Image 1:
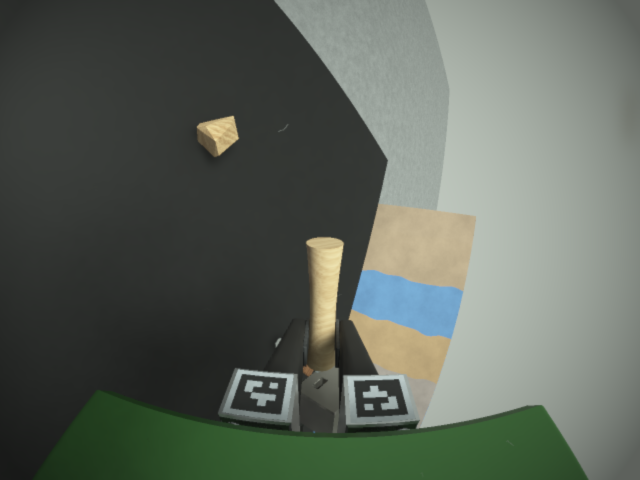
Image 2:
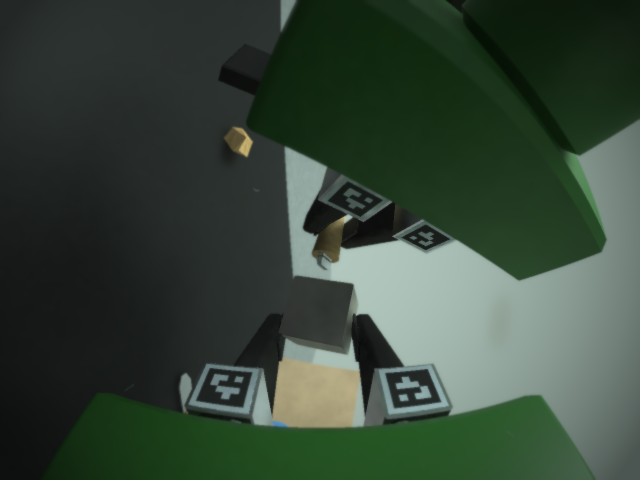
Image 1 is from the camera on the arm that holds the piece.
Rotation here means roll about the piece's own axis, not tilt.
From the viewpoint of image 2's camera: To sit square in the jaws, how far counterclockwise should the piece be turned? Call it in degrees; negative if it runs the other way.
30
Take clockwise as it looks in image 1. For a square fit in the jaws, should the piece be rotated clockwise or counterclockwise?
Clockwise
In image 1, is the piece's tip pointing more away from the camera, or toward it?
Away
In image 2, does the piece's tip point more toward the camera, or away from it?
Toward
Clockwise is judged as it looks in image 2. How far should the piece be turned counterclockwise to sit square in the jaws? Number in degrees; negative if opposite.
30
